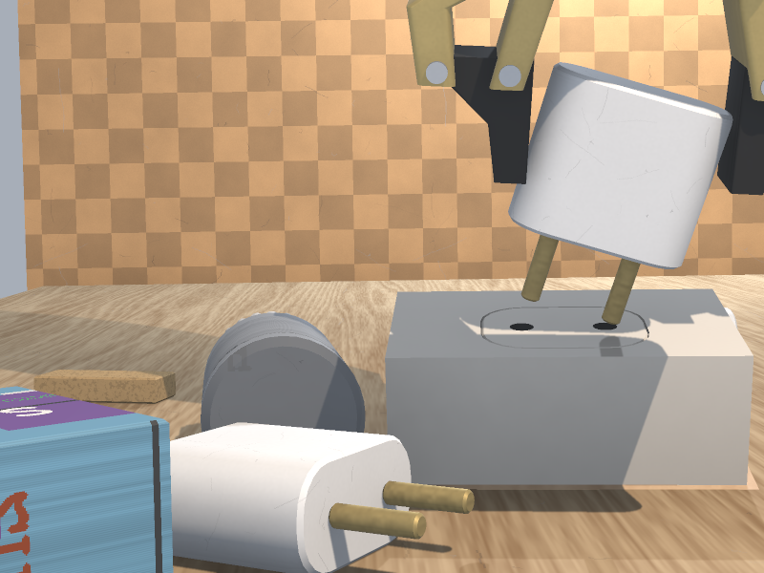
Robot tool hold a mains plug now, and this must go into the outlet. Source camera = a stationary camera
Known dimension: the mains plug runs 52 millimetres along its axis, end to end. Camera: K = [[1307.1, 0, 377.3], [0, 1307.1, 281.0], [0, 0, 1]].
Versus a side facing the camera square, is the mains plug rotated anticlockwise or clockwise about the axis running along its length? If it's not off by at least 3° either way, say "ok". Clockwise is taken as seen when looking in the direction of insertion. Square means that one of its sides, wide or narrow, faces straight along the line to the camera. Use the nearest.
anticlockwise
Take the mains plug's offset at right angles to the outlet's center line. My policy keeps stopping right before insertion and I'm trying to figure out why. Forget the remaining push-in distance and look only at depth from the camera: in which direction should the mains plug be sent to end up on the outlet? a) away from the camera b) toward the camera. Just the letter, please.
a
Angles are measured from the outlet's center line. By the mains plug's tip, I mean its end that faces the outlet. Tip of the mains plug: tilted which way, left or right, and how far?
17° to the left
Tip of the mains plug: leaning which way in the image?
Left
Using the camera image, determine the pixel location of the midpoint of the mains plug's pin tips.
(569, 310)
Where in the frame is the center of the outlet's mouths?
(563, 326)
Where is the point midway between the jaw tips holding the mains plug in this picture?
(623, 179)
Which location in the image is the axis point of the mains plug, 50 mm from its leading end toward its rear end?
(641, 98)
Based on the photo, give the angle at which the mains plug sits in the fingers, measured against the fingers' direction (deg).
14°
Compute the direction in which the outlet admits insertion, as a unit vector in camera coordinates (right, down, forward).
[0.03, 0.96, 0.28]
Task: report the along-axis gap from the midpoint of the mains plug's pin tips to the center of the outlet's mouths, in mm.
4.8 mm
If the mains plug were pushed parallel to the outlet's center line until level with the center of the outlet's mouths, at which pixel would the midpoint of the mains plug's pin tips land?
(569, 330)
